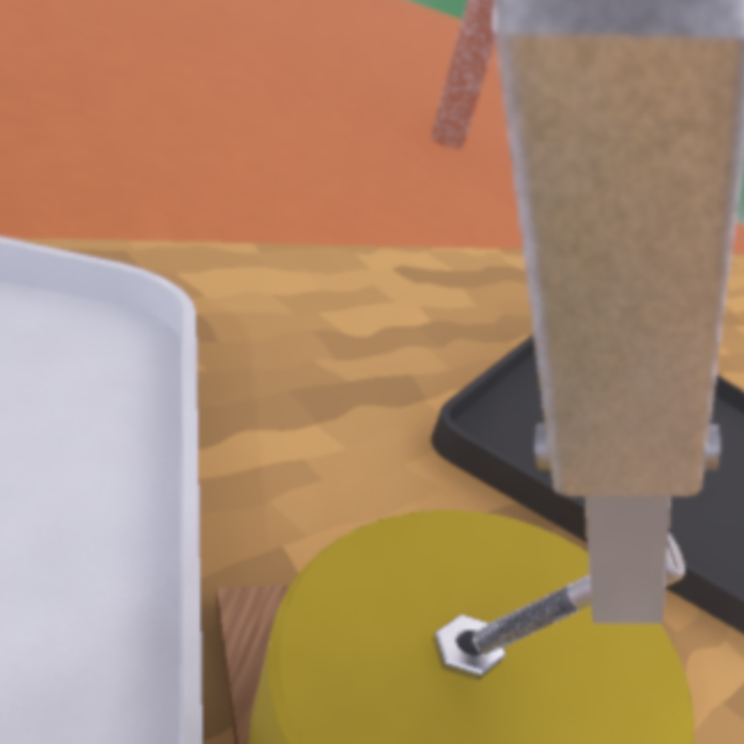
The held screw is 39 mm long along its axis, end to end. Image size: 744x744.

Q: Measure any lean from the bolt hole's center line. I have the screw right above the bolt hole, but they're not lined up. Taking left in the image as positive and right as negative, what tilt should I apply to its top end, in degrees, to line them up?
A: 31°
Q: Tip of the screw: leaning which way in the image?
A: Left
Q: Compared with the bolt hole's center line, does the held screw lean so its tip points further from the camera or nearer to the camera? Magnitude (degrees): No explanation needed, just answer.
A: 9 deg nearer
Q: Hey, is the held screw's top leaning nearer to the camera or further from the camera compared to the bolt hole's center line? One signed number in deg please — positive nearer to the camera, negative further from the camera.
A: -9
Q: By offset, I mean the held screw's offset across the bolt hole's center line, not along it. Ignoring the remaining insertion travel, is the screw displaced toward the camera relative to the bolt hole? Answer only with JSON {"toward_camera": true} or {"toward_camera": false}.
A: {"toward_camera": true}
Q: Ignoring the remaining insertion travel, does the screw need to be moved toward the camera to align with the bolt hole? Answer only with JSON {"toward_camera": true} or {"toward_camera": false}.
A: {"toward_camera": false}
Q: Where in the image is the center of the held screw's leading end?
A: x=481, y=642
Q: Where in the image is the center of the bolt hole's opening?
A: x=471, y=642
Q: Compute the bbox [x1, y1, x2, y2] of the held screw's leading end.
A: [472, 630, 490, 655]
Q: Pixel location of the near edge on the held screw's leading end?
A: x=478, y=651
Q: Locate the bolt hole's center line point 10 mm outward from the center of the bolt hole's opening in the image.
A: x=489, y=607
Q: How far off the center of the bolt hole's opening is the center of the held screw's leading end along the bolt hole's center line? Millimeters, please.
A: 3 mm
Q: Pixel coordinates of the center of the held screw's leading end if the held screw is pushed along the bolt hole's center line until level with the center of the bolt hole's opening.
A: x=476, y=651
